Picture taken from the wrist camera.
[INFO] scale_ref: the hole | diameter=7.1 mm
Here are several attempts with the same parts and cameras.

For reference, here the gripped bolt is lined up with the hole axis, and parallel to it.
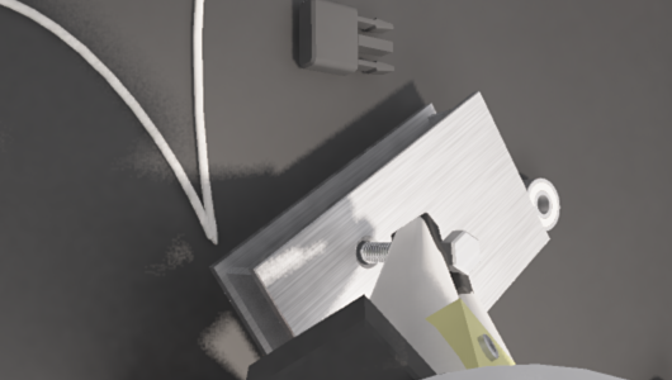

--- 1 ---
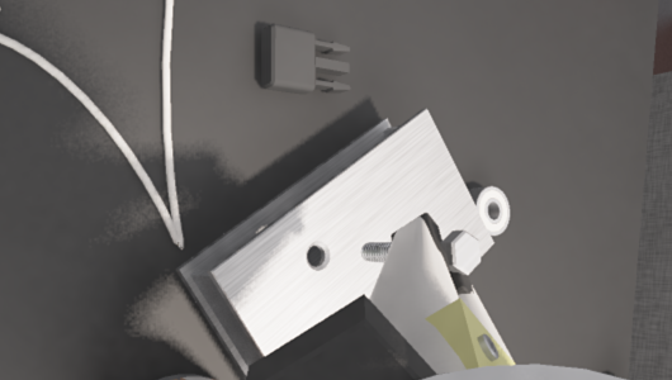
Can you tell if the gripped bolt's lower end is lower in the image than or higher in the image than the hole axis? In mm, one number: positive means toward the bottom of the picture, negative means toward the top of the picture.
-1
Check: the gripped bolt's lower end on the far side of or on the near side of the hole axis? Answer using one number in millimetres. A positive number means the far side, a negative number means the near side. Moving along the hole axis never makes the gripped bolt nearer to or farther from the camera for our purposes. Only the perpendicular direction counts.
-1
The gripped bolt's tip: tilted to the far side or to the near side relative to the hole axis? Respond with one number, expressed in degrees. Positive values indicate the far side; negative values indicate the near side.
0
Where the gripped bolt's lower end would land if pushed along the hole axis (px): (316, 252)
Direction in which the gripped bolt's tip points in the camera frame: [-0.60, 0.12, 0.79]

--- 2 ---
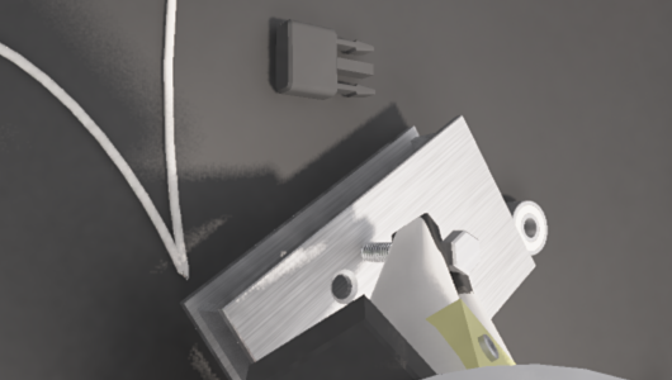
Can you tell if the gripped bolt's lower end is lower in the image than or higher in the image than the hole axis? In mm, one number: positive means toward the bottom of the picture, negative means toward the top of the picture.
-10
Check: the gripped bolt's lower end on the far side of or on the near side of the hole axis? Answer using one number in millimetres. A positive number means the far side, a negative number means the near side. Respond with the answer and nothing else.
8
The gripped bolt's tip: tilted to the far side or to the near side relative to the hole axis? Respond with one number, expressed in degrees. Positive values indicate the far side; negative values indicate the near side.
0
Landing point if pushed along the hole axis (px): (368, 252)
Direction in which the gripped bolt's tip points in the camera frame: [-0.60, 0.13, 0.79]

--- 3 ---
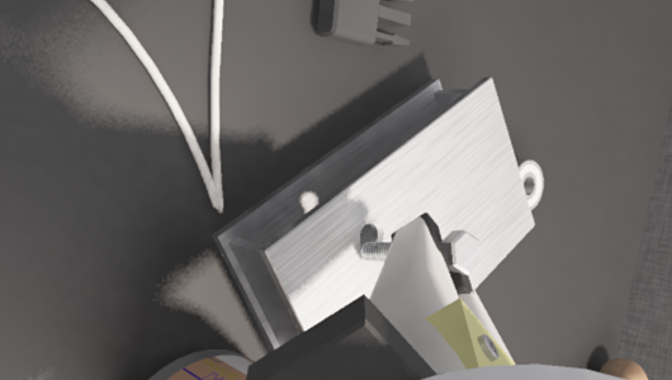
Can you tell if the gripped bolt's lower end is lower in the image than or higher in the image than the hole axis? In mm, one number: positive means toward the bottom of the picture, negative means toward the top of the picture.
5
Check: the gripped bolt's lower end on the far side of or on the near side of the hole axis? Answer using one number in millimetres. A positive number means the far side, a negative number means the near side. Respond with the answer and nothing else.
-1
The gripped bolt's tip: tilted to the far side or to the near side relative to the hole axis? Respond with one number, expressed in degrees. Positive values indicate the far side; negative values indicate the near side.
7
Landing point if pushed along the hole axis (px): (365, 251)
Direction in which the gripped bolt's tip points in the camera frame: [-0.60, 0.12, 0.79]

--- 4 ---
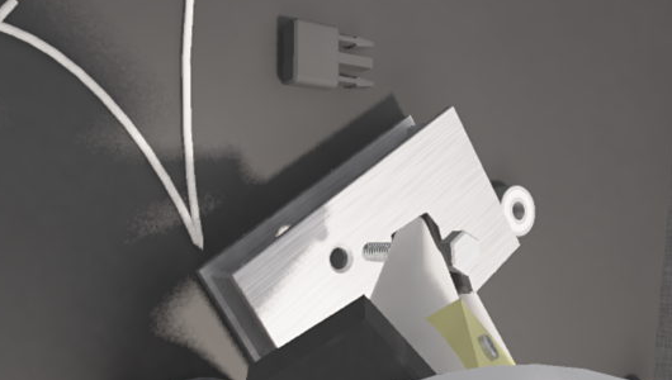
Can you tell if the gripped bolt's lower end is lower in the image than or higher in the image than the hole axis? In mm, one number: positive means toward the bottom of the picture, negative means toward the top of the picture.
-2
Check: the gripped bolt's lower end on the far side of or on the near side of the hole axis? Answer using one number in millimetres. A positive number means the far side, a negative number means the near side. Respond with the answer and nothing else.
-3
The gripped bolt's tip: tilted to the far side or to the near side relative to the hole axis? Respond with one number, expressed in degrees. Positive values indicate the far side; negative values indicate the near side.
0
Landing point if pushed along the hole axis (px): (334, 251)
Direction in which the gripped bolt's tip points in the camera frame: [-0.59, 0.12, 0.80]

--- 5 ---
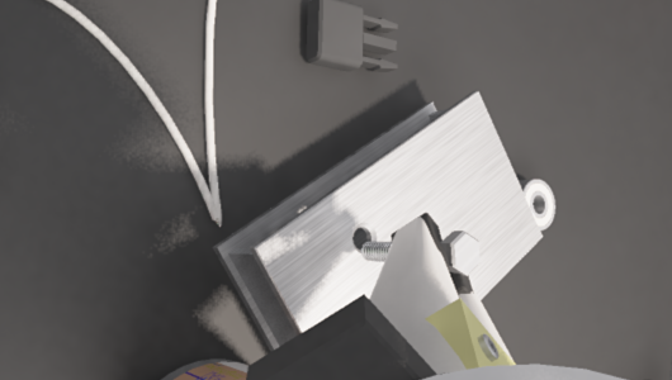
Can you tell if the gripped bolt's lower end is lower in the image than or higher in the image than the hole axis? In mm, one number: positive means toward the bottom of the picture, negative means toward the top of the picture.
4
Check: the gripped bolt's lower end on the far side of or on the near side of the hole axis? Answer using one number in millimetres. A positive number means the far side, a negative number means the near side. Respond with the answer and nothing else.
-4
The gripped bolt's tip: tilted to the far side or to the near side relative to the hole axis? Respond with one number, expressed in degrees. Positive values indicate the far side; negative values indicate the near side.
0
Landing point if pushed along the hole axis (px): (354, 251)
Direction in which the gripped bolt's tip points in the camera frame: [-0.59, 0.11, 0.80]

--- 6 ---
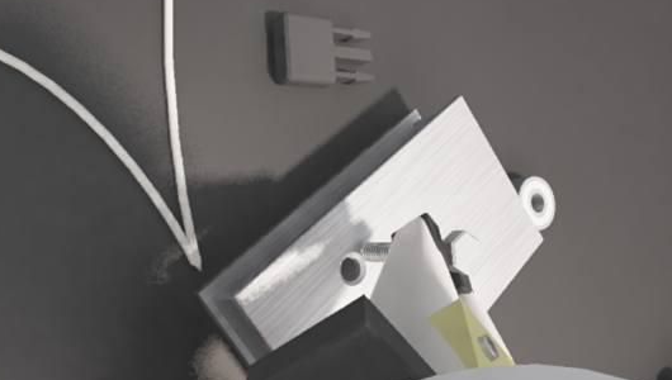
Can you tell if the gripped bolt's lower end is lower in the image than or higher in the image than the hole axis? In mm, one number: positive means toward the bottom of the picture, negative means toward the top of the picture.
-5
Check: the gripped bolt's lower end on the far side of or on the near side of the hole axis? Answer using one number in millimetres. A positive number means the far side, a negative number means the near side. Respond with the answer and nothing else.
4
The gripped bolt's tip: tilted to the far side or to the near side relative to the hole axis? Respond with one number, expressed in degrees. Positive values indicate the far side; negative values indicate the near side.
-2
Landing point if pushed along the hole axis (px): (365, 252)
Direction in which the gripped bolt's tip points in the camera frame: [-0.60, 0.12, 0.79]

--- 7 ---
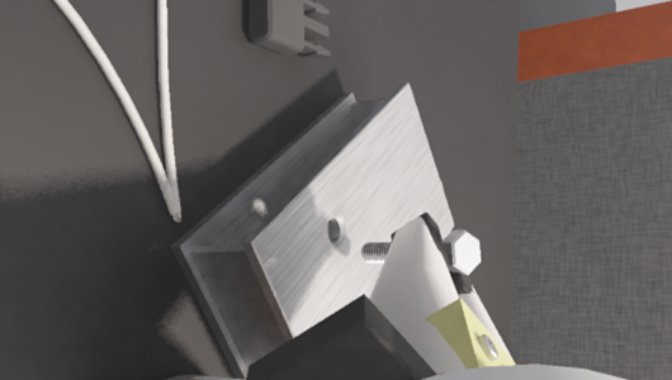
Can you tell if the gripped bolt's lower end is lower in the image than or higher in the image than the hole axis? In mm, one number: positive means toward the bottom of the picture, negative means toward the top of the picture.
7
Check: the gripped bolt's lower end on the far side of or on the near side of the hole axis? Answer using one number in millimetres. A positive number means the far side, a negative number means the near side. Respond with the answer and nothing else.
6
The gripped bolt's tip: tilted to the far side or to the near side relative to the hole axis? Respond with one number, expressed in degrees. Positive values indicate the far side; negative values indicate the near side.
22
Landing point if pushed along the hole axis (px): (349, 252)
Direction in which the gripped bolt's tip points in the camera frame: [-0.60, 0.12, 0.79]
